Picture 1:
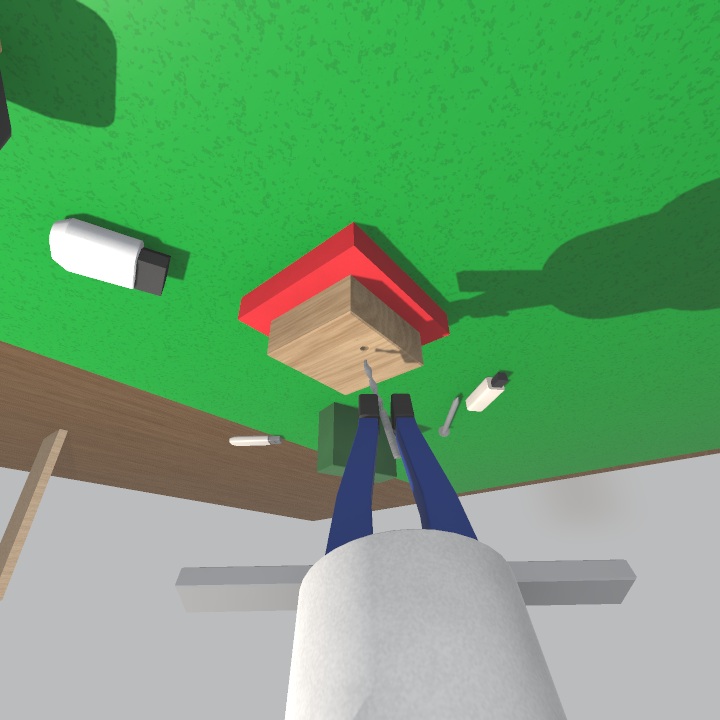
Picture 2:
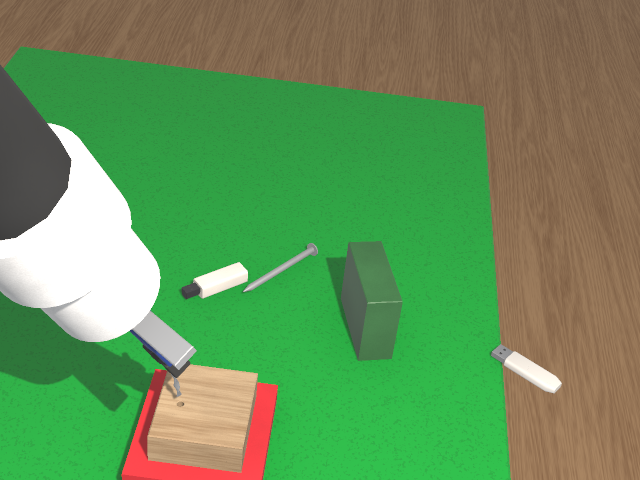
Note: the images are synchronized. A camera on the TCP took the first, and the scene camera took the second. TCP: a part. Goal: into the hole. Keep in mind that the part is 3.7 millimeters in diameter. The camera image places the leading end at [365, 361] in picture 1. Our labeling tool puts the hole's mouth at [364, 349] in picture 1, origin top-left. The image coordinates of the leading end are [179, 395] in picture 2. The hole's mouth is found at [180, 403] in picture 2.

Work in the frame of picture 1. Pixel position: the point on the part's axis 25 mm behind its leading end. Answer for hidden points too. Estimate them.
[379, 403]
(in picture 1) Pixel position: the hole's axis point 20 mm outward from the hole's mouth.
[365, 382]
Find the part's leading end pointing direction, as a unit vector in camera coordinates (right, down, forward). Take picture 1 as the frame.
[-0.27, -0.80, 0.54]
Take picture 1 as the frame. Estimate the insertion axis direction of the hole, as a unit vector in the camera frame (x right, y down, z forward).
[-0.02, -0.85, 0.52]
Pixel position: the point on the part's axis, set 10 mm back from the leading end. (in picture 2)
[176, 382]
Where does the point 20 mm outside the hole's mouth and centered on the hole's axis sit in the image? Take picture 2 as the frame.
[180, 381]
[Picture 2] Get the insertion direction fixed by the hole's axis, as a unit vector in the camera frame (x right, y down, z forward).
[-0.09, 0.79, 0.61]
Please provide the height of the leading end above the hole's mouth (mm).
8
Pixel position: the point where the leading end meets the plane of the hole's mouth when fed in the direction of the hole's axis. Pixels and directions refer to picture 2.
[179, 404]
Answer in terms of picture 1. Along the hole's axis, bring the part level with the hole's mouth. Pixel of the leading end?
[364, 347]
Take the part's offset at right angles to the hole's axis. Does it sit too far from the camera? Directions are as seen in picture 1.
No.
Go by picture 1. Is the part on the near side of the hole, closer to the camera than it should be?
Yes
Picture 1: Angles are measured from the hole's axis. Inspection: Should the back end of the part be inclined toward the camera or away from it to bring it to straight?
The back end should be inclined 2.2° away from the camera.
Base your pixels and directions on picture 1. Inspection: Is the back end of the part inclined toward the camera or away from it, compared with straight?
The back end is inclined 2.2° toward the camera.
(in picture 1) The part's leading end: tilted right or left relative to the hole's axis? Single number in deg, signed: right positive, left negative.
-14.7
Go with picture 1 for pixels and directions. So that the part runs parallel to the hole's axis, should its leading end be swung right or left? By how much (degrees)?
14.7° right
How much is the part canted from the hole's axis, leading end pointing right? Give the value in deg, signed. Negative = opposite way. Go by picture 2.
11.2
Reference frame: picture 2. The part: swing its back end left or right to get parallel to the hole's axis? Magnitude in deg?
11.2° right
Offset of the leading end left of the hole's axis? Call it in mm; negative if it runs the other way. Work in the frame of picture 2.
1
